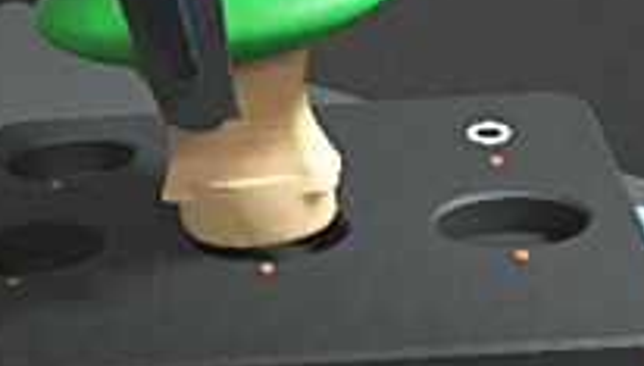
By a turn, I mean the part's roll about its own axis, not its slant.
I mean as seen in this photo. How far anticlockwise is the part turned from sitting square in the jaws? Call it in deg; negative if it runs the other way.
-4.6
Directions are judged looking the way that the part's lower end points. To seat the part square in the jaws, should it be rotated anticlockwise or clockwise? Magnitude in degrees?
anticlockwise, 4.6°
